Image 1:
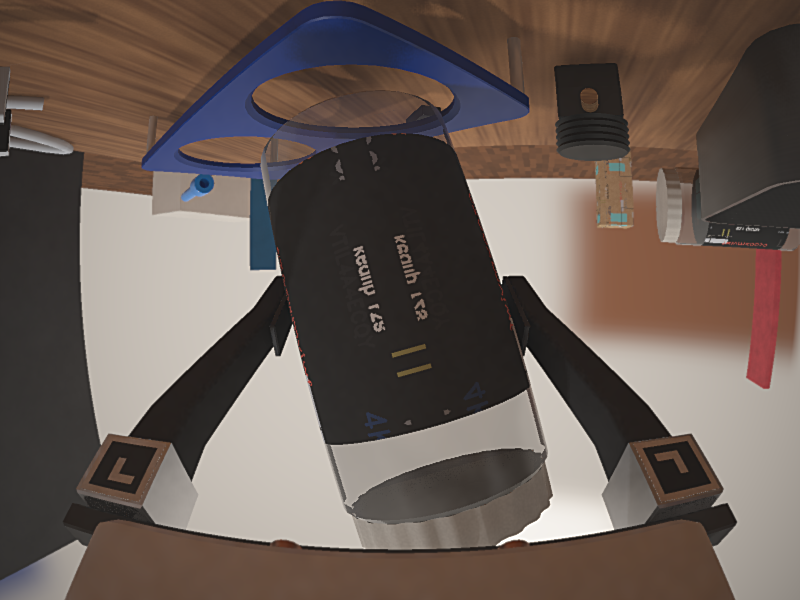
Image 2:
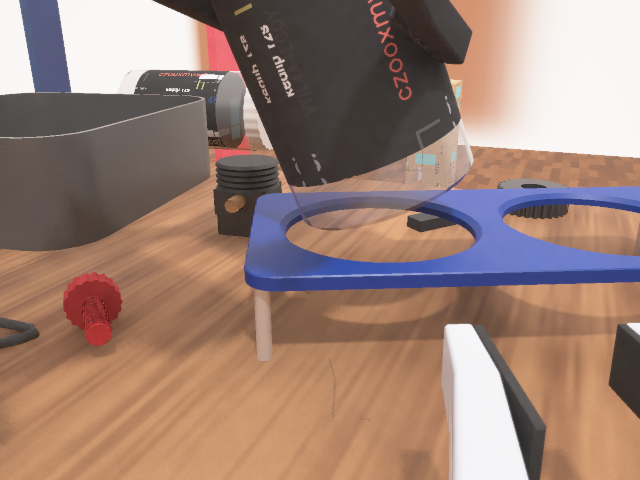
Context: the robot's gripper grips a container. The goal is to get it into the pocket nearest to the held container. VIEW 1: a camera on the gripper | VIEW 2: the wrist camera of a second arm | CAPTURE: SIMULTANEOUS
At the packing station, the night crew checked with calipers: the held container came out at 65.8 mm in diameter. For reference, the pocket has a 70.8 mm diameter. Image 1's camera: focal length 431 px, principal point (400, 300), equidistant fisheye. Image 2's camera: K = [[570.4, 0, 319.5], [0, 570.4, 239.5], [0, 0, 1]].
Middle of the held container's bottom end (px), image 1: (352, 145)
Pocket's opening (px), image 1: (352, 110)
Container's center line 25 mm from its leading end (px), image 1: (369, 208)
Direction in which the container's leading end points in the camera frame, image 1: [-0.27, -0.95, 0.15]
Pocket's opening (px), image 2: (379, 224)
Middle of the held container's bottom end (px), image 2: (386, 190)
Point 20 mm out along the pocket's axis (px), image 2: (381, 172)
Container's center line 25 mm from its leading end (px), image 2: (363, 127)
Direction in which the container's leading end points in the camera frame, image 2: [0.37, 0.87, 0.33]
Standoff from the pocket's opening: 1.23 cm
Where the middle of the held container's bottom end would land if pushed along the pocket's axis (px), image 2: (385, 221)
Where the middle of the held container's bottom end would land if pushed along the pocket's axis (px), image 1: (353, 113)

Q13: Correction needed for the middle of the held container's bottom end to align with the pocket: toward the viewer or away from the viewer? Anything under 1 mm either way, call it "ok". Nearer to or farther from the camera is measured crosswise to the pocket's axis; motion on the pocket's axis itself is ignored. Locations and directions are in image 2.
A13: Toward

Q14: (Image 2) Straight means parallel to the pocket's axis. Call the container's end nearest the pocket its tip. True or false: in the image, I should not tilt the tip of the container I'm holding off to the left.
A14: False

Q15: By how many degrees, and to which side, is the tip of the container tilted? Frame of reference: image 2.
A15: 21° to the right

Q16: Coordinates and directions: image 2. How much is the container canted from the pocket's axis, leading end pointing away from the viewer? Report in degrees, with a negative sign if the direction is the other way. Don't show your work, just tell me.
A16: 3

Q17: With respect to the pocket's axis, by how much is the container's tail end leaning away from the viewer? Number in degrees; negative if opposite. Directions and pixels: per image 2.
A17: -3

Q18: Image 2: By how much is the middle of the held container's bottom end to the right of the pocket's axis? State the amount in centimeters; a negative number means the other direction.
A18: 0.23

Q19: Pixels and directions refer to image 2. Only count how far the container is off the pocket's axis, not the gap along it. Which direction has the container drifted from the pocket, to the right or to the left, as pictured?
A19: It has drifted to the right.

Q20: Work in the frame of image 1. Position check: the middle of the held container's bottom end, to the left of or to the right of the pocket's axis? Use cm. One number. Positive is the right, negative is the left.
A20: 0.02
